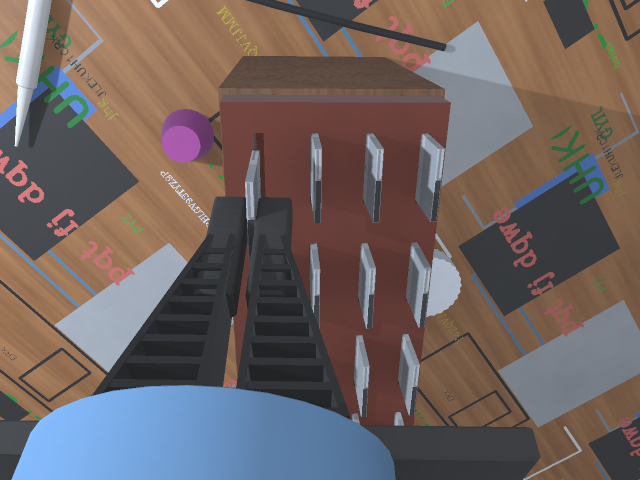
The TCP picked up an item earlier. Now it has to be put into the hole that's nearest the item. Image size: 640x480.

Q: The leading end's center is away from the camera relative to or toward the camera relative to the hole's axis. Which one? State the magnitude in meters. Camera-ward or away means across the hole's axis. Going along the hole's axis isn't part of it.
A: away, 0.0005 m
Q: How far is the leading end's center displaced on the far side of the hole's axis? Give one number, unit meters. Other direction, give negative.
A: +0.0005
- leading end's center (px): (257, 186)
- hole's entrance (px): (259, 169)
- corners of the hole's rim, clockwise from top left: (253, 132), (263, 132), (265, 204), (256, 204)
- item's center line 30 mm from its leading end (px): (251, 224)
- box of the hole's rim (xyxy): [253, 132, 265, 204]
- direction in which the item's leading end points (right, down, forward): [-0.06, -0.41, 0.91]
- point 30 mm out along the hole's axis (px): (255, 200)
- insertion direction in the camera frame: [-0.06, -0.41, 0.91]
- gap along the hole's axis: 0.0166 m
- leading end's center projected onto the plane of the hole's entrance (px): (259, 171)
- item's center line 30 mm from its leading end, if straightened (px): (252, 224)
